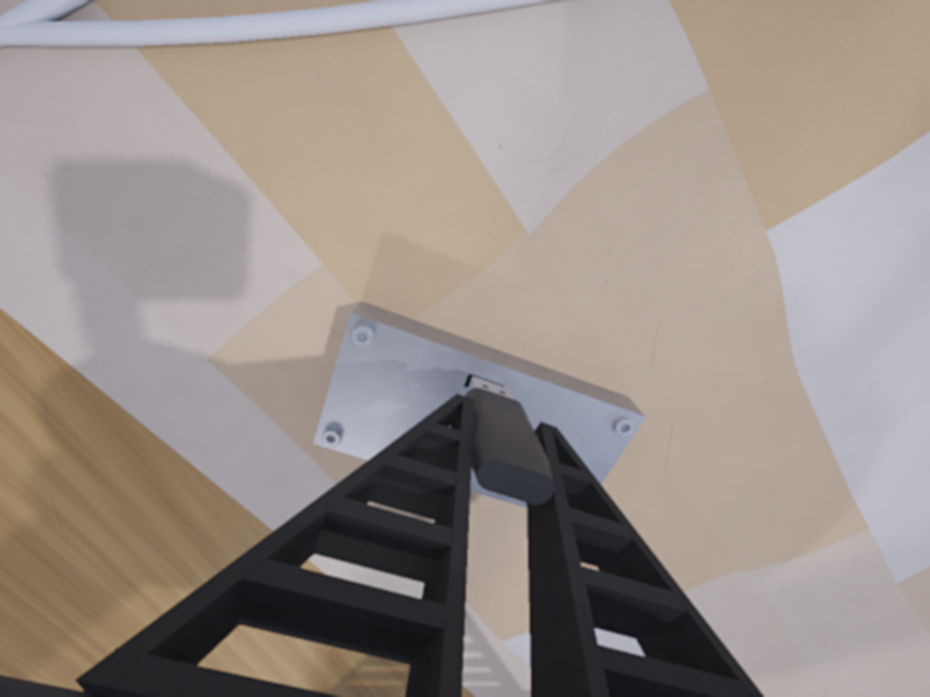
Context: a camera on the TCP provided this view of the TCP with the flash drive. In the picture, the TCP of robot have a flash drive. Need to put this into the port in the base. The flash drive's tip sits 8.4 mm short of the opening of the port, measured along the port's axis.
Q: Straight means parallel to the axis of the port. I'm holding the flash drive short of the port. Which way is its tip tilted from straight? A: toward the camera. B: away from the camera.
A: B

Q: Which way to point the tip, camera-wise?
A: Toward the camera.

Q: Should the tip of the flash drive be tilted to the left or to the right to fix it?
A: The tip should be tilted to the right.

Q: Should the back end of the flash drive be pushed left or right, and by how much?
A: Left, 2.8°

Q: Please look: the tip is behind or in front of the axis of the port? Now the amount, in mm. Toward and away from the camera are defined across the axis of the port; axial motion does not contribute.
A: 3 mm in front
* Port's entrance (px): [484, 386]
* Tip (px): [488, 389]
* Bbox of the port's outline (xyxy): [463, 373, 504, 398]
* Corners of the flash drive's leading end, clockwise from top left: [472, 375], [510, 388], [504, 401], [467, 389]
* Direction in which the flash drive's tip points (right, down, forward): [-0.03, -0.27, 0.96]
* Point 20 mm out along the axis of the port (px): [488, 419]
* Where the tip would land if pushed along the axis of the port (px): [487, 376]
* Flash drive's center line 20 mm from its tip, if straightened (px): [494, 426]
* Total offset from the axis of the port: 3 mm
